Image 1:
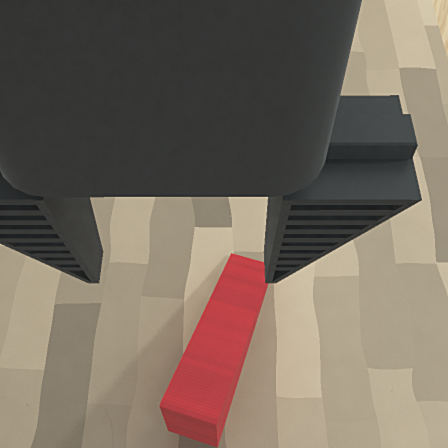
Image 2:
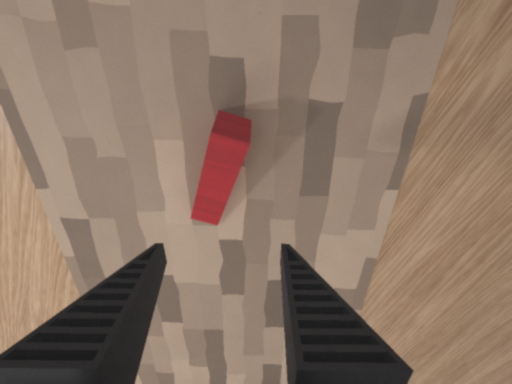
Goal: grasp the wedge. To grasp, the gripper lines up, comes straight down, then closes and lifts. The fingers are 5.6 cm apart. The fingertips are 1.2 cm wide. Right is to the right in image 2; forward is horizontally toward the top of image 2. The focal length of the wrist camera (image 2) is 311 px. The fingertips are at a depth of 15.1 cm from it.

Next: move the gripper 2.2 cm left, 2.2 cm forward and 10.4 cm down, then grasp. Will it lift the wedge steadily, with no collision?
No

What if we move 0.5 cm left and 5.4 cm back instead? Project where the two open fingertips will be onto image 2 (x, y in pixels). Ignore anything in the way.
[170, 321] and [267, 322]

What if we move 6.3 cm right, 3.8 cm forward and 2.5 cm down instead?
[294, 159] and [409, 159]
